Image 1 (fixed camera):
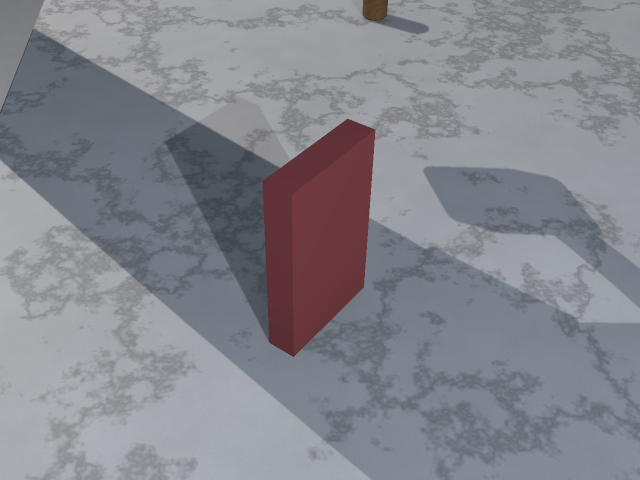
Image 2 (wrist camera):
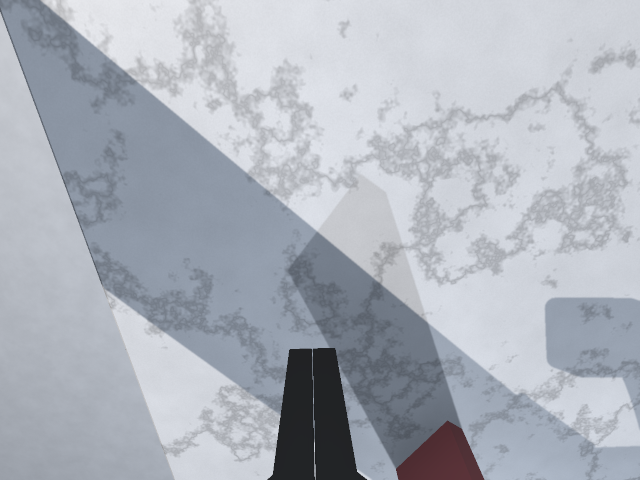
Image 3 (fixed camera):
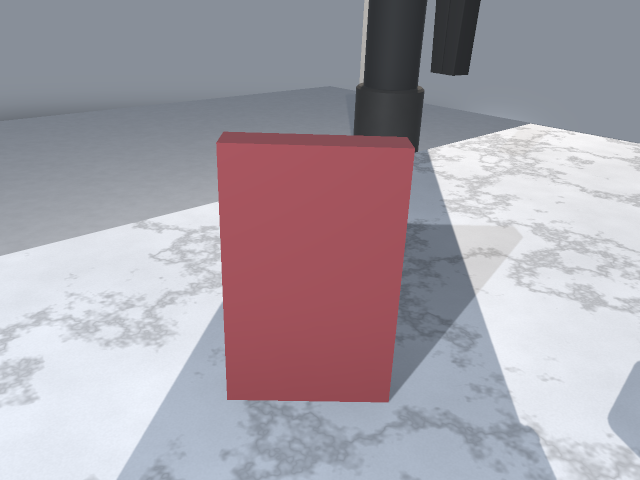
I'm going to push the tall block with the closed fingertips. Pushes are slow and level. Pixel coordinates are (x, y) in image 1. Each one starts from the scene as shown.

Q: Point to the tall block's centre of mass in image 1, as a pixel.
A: (319, 241)

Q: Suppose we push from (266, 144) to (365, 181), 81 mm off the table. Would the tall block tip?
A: Yes

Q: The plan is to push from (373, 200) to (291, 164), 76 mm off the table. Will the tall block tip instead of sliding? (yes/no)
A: yes
